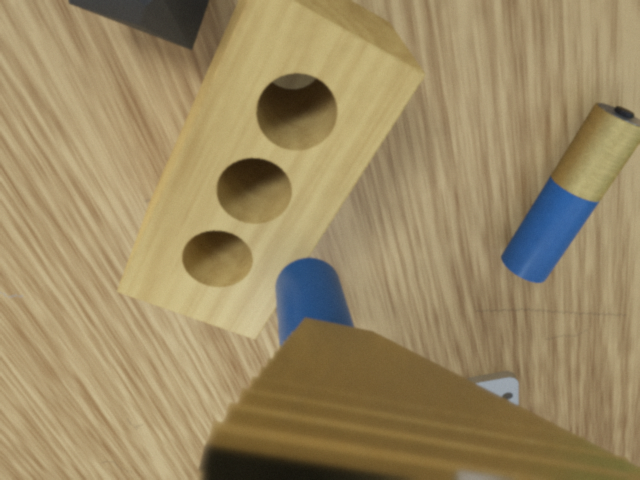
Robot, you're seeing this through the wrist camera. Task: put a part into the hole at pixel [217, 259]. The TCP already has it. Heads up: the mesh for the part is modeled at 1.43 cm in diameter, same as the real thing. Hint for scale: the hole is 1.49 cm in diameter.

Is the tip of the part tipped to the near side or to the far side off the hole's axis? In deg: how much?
11.3 degrees to the far side
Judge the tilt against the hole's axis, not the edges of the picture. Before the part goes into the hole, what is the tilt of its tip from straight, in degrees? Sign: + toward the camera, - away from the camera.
-11.3°
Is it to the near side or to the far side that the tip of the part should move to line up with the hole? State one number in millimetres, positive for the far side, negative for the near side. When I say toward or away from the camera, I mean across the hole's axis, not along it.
-5.6
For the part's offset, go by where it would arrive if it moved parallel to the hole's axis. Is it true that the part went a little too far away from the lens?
Yes
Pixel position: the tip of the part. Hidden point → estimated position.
(307, 286)
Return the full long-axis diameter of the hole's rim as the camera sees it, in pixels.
71
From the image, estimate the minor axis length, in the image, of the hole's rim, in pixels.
56
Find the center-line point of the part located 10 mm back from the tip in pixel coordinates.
(312, 309)
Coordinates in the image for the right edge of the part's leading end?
(339, 286)
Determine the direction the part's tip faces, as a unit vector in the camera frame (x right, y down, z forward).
[-0.10, -0.38, 0.92]
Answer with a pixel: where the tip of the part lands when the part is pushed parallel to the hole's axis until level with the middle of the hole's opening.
(307, 282)
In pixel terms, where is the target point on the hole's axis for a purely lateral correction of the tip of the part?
(217, 263)
